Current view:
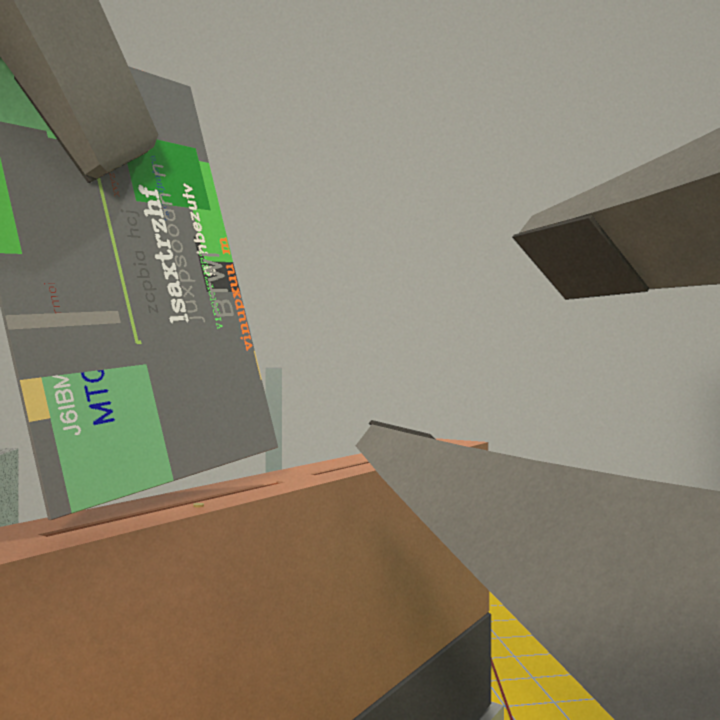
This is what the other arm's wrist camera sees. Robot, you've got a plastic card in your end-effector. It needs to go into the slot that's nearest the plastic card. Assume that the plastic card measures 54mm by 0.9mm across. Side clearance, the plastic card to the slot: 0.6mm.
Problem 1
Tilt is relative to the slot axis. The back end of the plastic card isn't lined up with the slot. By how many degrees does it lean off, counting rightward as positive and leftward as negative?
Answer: -13°
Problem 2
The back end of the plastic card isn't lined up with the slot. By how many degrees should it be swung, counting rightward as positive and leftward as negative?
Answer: +13°
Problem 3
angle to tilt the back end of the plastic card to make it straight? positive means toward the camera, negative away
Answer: +6°
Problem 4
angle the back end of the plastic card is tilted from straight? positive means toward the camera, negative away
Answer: -6°
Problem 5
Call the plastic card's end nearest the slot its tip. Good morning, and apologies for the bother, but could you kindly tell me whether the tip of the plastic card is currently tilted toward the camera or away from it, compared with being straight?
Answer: Toward
